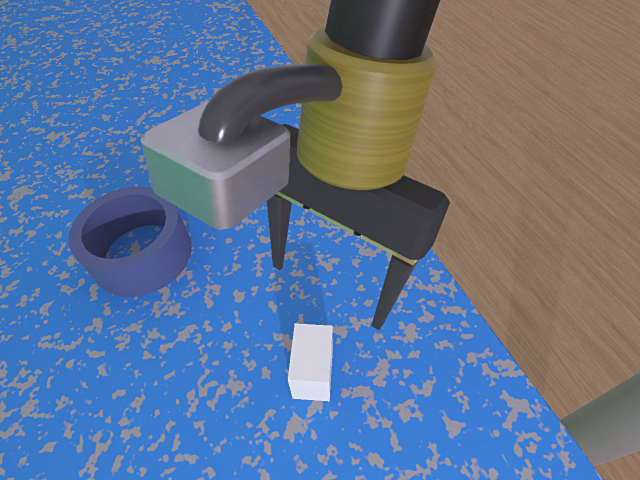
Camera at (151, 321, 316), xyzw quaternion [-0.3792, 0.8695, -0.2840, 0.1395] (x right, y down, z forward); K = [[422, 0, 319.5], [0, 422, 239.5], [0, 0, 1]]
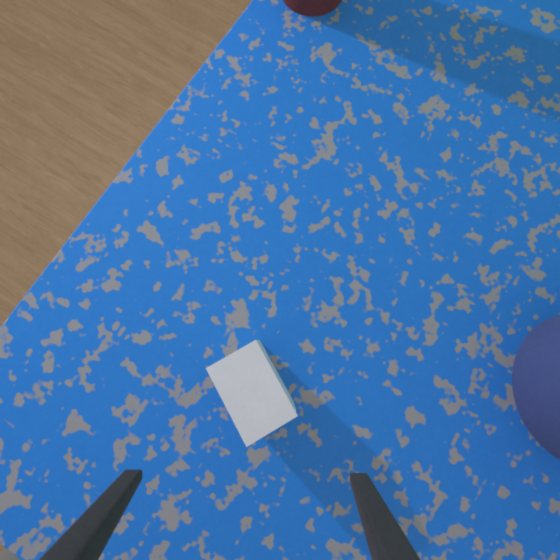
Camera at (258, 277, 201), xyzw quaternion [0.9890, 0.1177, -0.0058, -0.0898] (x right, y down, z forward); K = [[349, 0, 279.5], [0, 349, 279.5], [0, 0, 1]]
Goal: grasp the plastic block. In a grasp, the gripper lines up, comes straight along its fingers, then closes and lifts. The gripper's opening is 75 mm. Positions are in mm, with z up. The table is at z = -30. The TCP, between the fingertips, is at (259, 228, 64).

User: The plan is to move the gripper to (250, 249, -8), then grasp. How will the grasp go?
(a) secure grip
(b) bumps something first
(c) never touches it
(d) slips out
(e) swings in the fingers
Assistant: a

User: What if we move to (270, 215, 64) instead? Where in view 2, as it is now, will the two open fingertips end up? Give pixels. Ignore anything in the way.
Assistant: (163, 523) and (375, 526)

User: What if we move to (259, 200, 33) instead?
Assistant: (149, 517) and (322, 520)

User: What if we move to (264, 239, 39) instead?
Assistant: (184, 431) and (355, 434)

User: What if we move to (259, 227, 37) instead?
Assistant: (165, 453) and (336, 456)
